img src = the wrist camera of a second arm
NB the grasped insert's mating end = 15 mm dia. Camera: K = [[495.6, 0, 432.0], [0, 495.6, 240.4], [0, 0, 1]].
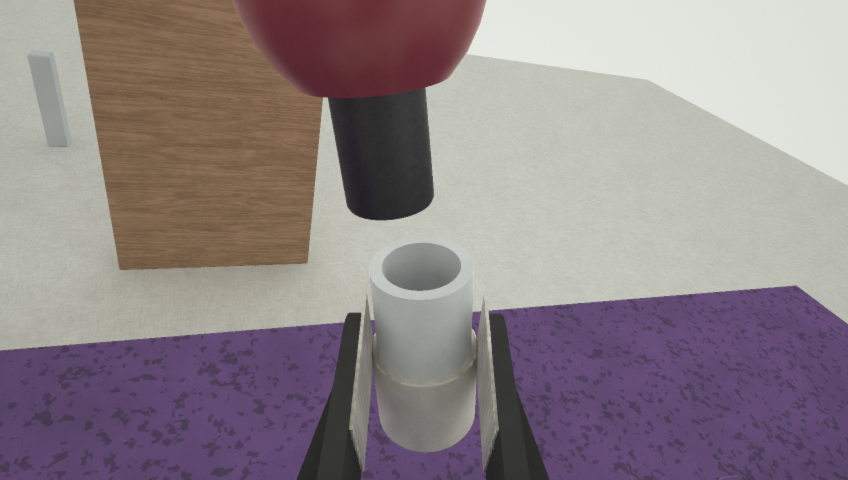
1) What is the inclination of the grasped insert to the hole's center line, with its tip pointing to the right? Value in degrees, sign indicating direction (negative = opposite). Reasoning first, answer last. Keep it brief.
Tip at (390, 201)
20 mm back along its center line: (375, 81)
If it were straight, that would be at (382, 84)
The difference has a component of 6.8 px to the left
At about 6.67 px/mm, that's 6.8 / 6.67 = 1.0 mm
Its tail end leans asin(1.0 / 20) = 3° that way, so its tip points to the right
Answer: +3
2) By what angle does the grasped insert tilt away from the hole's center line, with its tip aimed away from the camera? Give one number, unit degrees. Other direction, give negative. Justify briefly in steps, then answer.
If it were straight, the grasped insert would be seen about 60° from end-on
It's seen about 66° from end-on
Its tail end leans 66 - 60 = 6° further from the camera, so its tip points nearer to the camera
Answer: -6
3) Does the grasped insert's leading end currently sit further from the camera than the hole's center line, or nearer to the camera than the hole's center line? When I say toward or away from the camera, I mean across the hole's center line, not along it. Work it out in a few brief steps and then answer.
Tip at (390, 201), hole at (421, 265)
Gap along the axis ≈ 16.2 mm
Pushed straight in, it lands at (396, 275)
Its miss has a component of 8.9 px nearer to the camera
Scale that way ≈ 3.17 px/mm
Offset = 8.9 / 3.17 = 2.8 mm
Answer: Nearer
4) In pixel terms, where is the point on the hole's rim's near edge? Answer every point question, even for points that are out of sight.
(423, 290)
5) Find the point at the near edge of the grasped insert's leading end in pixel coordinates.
(390, 220)
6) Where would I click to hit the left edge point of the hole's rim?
(381, 267)
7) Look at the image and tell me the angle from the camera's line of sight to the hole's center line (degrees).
53 deg
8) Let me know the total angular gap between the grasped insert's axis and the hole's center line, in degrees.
6 deg
